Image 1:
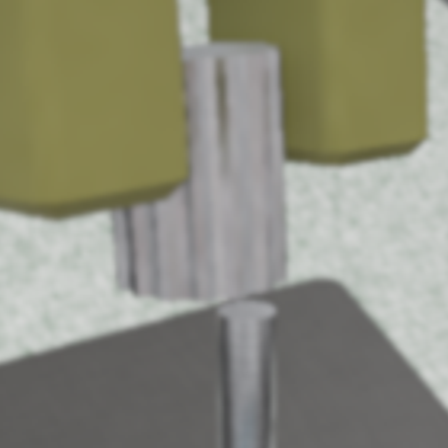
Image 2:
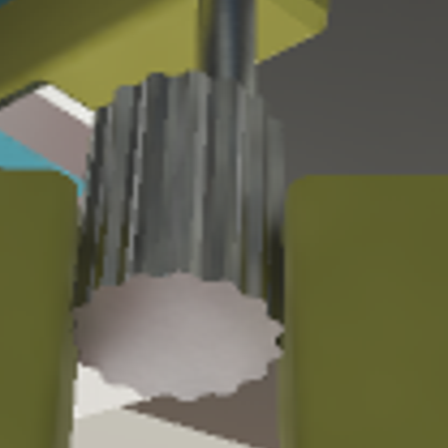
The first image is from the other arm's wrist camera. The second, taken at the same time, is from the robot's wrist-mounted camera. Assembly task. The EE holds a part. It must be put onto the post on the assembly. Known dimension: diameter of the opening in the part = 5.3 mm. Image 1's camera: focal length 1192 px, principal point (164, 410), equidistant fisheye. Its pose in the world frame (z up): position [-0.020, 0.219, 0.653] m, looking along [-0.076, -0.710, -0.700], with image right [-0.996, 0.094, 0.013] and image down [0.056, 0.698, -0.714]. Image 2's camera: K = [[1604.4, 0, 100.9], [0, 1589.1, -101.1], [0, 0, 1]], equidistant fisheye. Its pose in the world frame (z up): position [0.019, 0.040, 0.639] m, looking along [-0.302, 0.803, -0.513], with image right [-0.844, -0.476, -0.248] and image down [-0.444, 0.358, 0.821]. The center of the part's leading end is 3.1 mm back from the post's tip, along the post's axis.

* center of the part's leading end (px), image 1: (202, 277)
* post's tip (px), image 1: (246, 310)
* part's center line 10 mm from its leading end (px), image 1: (195, 161)
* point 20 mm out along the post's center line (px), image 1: (246, 78)
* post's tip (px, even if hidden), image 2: (225, 130)
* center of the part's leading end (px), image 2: (186, 139)
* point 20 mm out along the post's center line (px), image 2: (223, 339)
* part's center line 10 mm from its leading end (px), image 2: (181, 238)
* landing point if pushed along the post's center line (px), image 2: (187, 110)
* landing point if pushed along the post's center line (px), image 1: (202, 311)
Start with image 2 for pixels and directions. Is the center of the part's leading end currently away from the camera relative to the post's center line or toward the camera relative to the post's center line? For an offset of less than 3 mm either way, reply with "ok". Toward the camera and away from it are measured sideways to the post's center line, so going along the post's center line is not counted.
ok
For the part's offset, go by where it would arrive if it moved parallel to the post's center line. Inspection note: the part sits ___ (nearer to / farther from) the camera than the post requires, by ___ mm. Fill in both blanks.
Nearer to, 2 mm
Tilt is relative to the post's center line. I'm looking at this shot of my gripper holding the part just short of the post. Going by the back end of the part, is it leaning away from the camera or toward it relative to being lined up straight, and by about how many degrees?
Toward the camera, 2.4°
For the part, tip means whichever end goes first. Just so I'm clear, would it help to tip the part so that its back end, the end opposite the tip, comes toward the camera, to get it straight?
No
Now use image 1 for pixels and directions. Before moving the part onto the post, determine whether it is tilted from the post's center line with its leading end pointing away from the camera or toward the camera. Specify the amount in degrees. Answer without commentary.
toward, 1.2 deg
